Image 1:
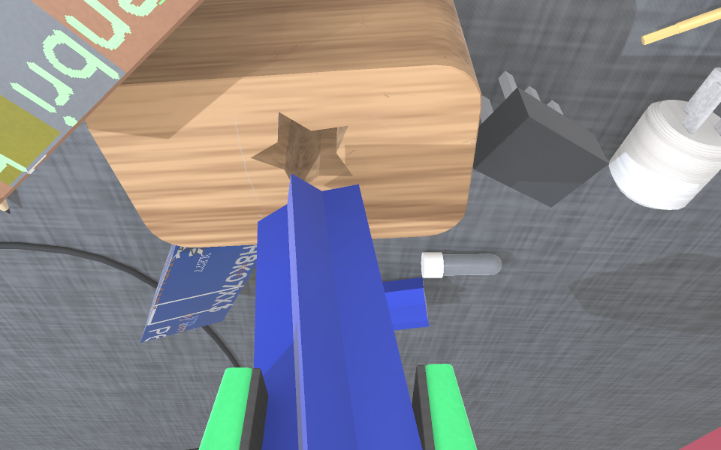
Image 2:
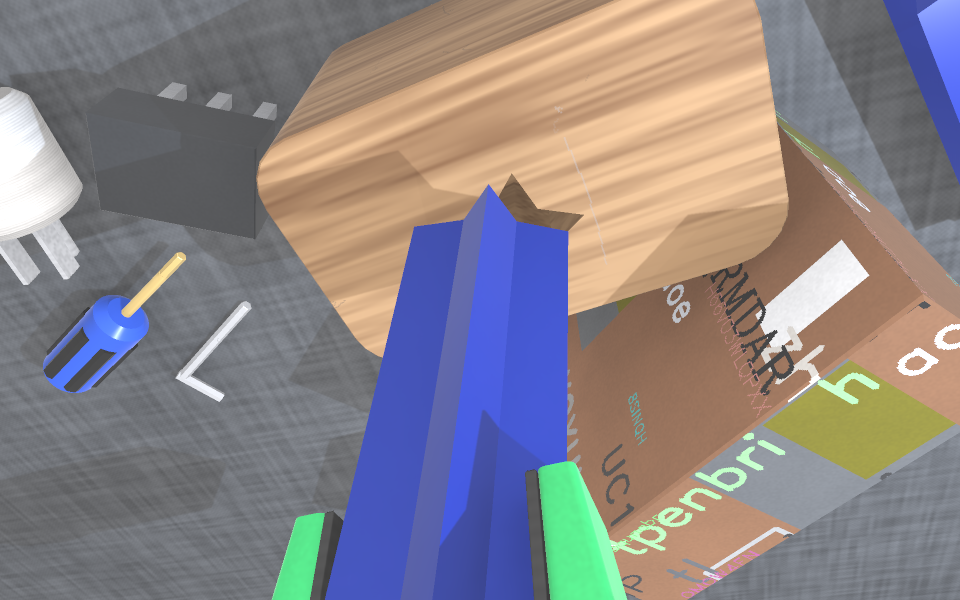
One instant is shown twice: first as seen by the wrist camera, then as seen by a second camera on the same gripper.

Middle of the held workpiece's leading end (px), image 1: (314, 215)
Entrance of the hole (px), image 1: (305, 154)
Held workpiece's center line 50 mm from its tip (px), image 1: (334, 392)
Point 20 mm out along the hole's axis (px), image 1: (300, 211)
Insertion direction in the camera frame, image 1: [-0.01, -0.75, 0.66]
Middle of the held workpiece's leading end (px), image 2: (491, 247)
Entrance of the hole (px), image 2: (515, 238)
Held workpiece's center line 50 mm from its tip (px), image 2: (459, 512)
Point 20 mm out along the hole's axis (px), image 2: (517, 297)
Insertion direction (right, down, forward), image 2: [0.02, -0.61, 0.79]
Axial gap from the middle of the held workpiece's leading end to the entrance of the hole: 14.1 mm
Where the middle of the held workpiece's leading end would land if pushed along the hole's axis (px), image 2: (491, 208)
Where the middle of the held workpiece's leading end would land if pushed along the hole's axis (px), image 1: (316, 177)

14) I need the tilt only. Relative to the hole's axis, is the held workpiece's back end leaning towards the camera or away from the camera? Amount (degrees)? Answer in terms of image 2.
Away, 11°

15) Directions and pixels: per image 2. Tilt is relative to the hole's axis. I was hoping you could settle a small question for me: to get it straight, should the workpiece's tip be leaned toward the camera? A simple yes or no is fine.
No

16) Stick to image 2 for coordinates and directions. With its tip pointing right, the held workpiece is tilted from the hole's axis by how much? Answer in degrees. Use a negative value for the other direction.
4

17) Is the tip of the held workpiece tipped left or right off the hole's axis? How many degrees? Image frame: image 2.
Right, 4°

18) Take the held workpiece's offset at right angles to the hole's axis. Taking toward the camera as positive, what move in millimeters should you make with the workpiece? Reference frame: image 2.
-7.0 mm

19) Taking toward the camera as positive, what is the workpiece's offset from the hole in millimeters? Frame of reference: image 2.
7.0 mm

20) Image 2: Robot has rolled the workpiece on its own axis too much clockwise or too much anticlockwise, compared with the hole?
clockwise

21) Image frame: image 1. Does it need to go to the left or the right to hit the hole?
left

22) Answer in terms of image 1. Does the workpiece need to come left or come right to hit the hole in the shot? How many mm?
Left, 3.4 mm
